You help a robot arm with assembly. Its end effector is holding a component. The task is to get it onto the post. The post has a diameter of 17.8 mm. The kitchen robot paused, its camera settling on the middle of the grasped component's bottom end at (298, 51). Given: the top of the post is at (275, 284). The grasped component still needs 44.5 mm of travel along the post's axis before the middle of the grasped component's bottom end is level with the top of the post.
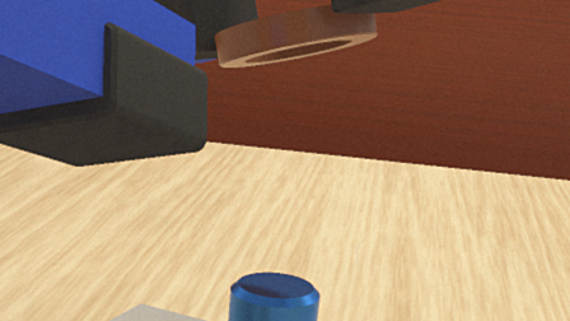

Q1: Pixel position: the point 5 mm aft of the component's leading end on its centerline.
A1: (293, 22)
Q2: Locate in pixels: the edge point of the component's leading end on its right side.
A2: (377, 36)
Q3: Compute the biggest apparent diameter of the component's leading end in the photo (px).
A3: 160 px
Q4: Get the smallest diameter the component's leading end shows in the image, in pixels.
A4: 14 px
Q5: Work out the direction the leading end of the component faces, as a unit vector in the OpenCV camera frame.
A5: [0.18, 0.97, 0.18]
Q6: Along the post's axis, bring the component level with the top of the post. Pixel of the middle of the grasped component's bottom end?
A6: (275, 286)
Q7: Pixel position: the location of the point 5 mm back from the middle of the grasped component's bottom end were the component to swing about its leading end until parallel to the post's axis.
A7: (301, 22)
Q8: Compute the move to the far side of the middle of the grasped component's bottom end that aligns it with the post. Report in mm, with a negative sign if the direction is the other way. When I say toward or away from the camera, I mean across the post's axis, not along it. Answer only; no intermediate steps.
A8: +1.1
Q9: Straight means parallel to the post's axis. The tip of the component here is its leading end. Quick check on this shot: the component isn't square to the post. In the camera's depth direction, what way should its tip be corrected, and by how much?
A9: Away from the camera, 11°
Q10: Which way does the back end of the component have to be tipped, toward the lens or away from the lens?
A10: Toward the lens
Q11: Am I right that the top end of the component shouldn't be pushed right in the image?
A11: No
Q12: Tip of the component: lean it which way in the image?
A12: Left
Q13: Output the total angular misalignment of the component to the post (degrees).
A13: 19°
